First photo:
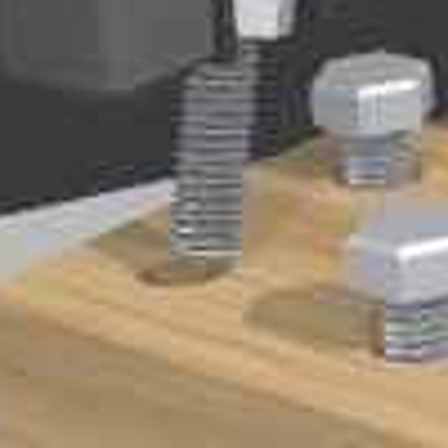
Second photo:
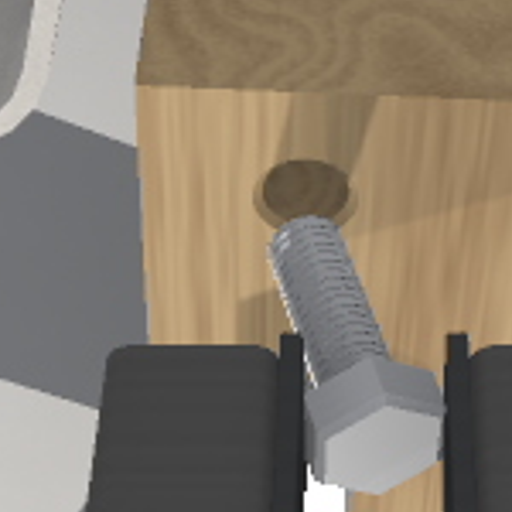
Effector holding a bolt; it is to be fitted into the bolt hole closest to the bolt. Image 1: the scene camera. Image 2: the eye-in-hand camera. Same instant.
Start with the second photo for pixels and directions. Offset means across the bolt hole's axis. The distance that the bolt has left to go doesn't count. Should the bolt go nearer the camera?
Yes

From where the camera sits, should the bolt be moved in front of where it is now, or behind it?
in front

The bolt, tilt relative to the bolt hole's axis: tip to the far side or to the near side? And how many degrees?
Far side, 2°

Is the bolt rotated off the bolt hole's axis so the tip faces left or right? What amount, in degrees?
Left, 16°
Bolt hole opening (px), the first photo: x=181, y=266
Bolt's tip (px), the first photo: x=203, y=250
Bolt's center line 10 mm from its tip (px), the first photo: x=216, y=125
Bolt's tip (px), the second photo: x=303, y=242
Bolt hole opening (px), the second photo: x=305, y=198
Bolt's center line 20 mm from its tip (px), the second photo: x=375, y=433
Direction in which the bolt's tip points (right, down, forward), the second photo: [-0.28, -0.68, 0.68]
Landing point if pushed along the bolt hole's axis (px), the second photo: x=303, y=224
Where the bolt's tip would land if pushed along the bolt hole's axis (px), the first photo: x=205, y=274

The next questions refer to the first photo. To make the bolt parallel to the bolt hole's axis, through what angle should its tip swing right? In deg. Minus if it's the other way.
11

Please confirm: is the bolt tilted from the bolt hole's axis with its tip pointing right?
No
